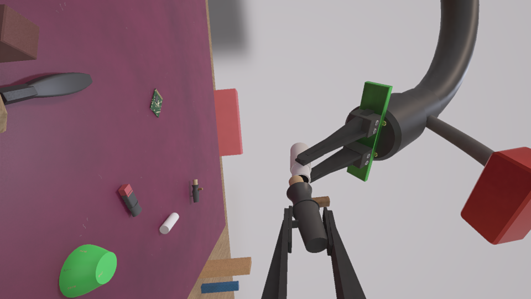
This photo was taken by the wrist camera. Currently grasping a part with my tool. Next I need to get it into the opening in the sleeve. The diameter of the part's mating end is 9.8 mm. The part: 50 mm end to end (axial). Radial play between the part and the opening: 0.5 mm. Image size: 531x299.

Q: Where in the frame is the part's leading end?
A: (295, 180)
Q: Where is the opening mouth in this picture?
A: (301, 180)
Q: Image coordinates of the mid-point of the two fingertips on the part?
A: (307, 211)
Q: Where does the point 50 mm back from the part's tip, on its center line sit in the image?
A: (317, 245)
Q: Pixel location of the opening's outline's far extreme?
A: (301, 186)
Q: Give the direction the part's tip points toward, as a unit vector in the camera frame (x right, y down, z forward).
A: [-0.10, -0.49, 0.86]
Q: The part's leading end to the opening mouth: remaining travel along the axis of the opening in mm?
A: 8 mm
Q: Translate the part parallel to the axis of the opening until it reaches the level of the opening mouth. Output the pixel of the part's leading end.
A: (295, 173)
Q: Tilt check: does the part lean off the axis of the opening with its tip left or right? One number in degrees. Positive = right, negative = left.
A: -12
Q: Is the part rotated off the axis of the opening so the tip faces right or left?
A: Left
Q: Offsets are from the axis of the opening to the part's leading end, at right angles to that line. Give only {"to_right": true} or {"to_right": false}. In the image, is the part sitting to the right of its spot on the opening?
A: {"to_right": false}
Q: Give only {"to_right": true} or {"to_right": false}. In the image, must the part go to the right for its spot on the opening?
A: {"to_right": true}
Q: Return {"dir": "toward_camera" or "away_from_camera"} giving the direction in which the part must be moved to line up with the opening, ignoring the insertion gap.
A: {"dir": "away_from_camera"}
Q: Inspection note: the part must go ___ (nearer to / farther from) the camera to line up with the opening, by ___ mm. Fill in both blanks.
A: Farther from, 7 mm
